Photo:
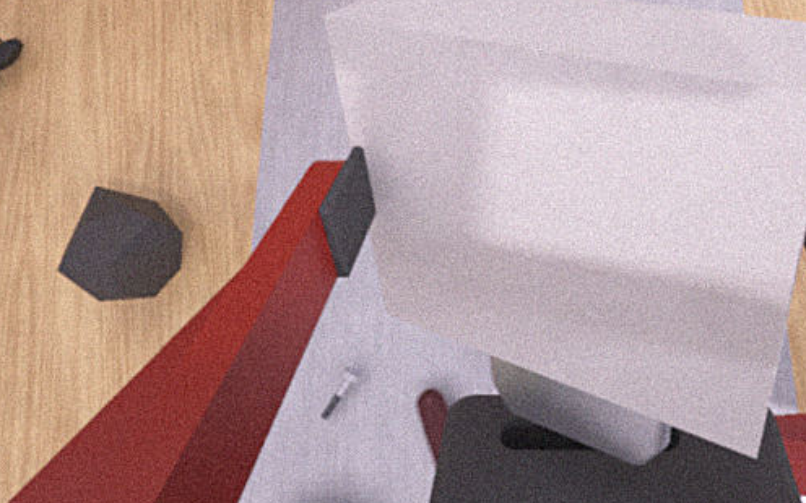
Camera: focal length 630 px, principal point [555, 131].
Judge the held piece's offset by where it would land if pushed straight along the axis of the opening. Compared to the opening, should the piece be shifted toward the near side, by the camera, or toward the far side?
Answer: Toward the far side, 2.7 mm.

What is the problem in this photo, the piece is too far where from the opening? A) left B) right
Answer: A

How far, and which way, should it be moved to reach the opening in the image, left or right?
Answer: 2.2 mm right

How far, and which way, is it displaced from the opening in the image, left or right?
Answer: 2.2 mm left

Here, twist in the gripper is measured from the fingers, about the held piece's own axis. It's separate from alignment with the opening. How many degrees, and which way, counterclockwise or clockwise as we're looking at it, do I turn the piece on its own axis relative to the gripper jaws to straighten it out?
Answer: 25 degrees counterclockwise

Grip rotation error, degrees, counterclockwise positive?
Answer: -25°

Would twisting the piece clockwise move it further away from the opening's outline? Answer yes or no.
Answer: Yes
